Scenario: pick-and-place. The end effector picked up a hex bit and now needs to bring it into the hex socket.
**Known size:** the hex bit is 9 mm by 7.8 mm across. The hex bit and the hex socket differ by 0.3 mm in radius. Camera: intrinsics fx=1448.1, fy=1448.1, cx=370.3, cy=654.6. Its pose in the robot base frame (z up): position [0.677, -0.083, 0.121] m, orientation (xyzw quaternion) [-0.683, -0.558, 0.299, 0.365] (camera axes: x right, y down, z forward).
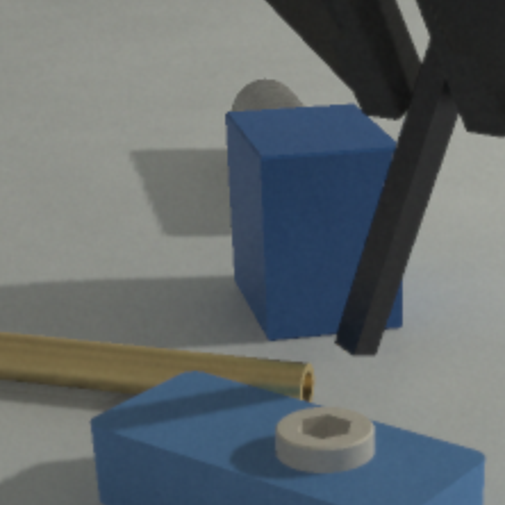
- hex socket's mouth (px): [324, 426]
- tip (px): [355, 344]
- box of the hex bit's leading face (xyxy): [337, 333, 374, 356]
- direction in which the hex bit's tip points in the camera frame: [-0.28, 0.67, 0.69]
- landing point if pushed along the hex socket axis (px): [355, 357]
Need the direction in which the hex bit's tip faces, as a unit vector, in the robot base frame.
[-0.25, -0.23, -0.94]
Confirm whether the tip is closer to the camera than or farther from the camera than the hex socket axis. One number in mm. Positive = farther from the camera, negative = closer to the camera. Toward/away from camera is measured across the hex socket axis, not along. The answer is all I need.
29.4
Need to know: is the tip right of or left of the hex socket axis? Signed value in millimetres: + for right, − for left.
5.6
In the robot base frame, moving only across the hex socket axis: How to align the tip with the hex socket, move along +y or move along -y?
-y
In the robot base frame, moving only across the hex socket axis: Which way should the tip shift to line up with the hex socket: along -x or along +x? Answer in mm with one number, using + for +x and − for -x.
27.9
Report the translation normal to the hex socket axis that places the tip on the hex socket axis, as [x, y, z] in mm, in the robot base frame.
[27.9, -10.7, 0.0]
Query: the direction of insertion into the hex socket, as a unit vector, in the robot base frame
[0.00, 0.00, -1.00]
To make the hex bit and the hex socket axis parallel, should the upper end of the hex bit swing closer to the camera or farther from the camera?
farther
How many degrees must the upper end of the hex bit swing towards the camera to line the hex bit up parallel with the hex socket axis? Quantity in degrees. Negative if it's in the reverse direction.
-13
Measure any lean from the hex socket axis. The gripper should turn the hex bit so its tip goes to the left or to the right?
So the tip goes to the right.
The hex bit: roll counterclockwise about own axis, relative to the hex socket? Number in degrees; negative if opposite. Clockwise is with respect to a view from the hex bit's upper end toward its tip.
0
